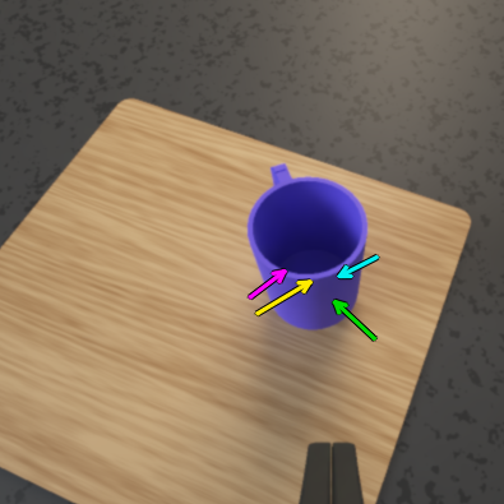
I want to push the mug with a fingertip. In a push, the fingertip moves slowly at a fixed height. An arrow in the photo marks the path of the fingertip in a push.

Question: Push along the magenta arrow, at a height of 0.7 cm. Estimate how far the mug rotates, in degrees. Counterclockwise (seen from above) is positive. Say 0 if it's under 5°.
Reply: -15

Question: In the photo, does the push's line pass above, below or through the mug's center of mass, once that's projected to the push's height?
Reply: Above it

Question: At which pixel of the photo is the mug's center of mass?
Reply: (308, 259)

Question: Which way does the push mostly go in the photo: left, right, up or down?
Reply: right
